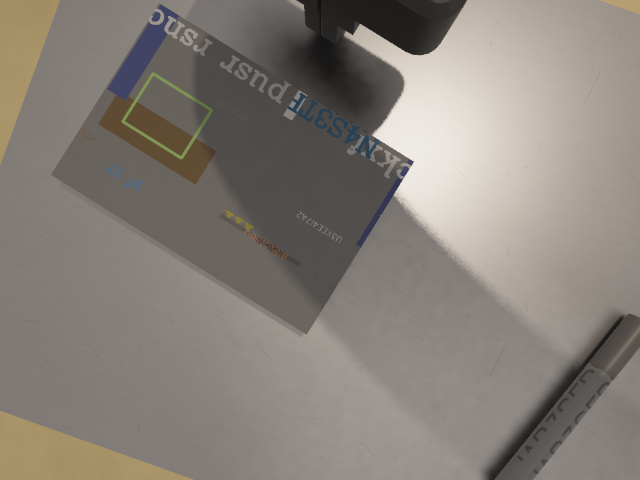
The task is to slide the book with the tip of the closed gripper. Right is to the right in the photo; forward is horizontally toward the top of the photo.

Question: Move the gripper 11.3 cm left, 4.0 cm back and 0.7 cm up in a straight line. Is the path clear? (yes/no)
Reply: no
